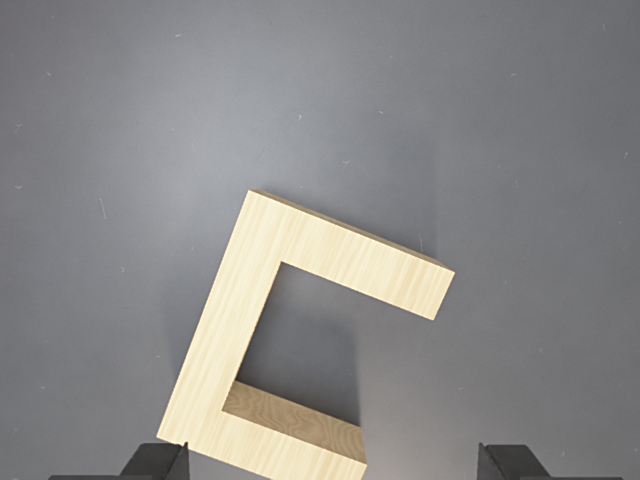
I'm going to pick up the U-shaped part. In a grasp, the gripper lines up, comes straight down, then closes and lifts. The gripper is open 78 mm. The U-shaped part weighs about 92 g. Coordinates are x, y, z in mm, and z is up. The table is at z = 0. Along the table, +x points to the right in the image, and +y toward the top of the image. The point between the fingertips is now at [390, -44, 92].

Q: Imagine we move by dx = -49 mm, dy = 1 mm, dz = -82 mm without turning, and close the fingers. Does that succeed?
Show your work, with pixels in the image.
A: Open fingertips: [140, 347] and [306, 347]
Their height above the table: 10 mm
Way in: clear.
The fingers overlap it by 18 mm from their tips.
Width at the pads: 29 mm
Once gripped, the pads press on it head-on.
Weight: about 92 g
Center of mass: [282, 336], 29 mm horizontally from the middle of where it's gripped
The pads can hold that.
Answer: Yes
